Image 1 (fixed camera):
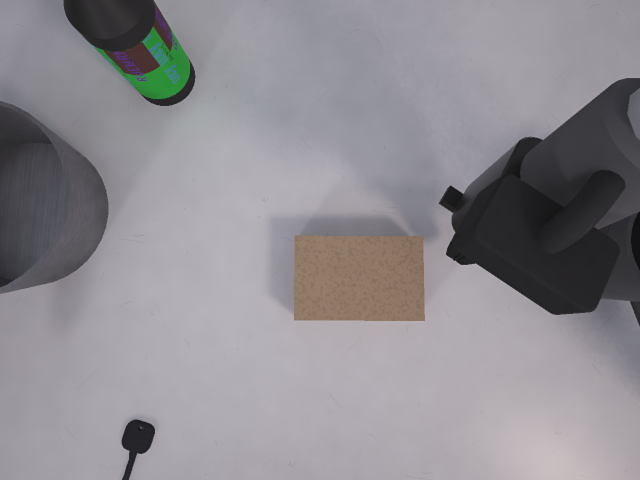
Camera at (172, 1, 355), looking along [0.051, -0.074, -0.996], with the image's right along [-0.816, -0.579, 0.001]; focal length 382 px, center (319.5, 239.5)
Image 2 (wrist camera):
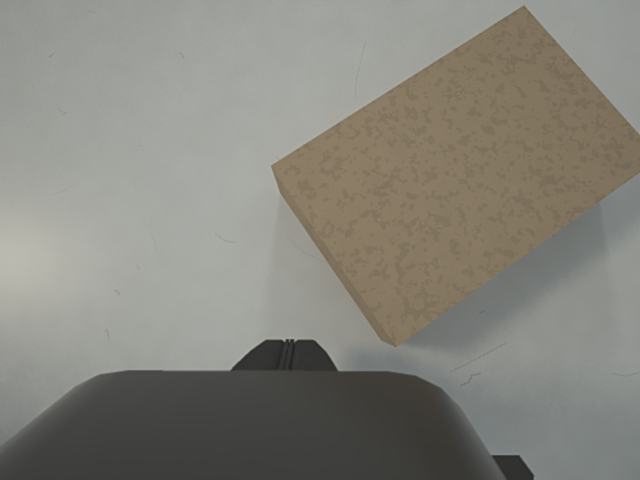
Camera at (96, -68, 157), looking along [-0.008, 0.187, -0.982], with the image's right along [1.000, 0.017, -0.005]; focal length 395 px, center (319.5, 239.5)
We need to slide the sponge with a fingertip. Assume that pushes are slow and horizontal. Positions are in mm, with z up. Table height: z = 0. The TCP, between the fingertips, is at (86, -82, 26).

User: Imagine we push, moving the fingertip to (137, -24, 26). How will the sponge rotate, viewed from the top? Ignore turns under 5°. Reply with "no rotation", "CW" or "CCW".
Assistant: no rotation

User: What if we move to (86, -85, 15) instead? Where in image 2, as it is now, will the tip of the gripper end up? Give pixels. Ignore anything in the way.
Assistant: (292, 366)

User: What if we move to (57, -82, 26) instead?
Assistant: (196, 360)
